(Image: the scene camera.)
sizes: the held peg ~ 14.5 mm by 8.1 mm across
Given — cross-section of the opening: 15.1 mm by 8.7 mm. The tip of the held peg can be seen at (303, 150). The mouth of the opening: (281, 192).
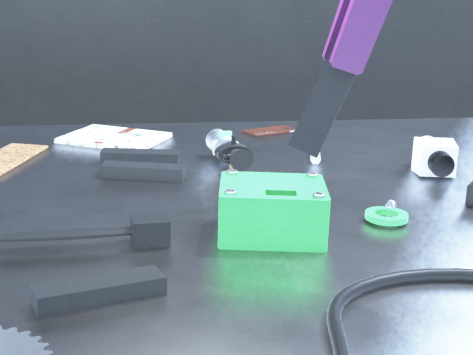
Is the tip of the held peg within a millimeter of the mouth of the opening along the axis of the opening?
No

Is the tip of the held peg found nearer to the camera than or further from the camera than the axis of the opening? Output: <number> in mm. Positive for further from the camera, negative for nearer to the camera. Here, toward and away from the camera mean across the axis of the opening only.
-8

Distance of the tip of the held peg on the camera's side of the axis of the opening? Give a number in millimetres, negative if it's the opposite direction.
8

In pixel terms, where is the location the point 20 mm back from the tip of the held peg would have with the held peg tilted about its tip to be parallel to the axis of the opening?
(305, 107)

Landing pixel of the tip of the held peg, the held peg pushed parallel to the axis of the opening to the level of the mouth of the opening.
(300, 198)

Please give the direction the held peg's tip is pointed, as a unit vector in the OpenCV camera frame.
[-0.39, 0.89, 0.24]

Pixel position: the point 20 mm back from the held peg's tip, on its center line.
(321, 111)

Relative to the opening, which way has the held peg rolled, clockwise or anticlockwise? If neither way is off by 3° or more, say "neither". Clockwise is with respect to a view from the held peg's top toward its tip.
Clockwise

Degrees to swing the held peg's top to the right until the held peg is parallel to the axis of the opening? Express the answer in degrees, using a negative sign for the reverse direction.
-21

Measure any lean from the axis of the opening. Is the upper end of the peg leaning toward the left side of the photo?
No

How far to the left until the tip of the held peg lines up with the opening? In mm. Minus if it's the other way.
10

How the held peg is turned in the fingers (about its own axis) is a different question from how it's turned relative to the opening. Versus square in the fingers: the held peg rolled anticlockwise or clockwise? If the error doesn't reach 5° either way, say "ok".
Clockwise

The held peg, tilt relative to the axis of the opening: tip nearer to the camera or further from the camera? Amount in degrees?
3° nearer
